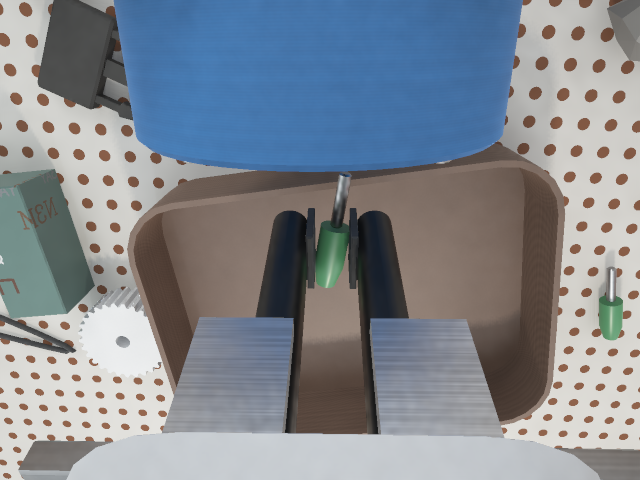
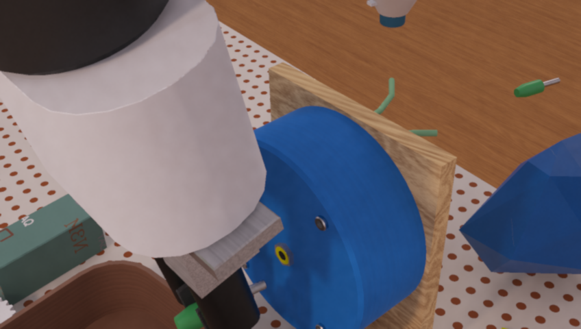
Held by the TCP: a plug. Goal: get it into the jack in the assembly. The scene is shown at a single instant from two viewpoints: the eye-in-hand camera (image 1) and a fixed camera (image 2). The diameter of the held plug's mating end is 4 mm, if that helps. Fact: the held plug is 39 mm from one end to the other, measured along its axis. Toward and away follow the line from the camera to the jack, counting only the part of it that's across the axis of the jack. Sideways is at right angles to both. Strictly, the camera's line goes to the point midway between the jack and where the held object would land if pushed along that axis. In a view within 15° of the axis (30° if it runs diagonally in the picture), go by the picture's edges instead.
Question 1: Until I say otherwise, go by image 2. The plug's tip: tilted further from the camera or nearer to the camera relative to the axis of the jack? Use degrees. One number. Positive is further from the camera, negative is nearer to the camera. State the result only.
-7
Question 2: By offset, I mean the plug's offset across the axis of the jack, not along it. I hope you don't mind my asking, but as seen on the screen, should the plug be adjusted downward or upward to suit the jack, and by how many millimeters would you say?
Upward, 6.1 mm
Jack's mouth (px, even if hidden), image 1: (334, 135)
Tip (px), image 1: (345, 173)
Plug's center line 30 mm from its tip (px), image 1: (329, 259)
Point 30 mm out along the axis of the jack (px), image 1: (333, 233)
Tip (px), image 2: (265, 283)
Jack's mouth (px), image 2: (282, 255)
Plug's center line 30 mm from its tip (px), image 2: (198, 315)
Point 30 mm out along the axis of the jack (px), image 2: (223, 291)
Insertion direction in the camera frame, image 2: [0.76, -0.40, 0.51]
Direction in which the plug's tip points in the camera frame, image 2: [0.85, -0.35, 0.39]
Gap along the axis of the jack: 12.2 mm
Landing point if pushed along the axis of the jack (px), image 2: (288, 269)
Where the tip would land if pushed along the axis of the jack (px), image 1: (346, 132)
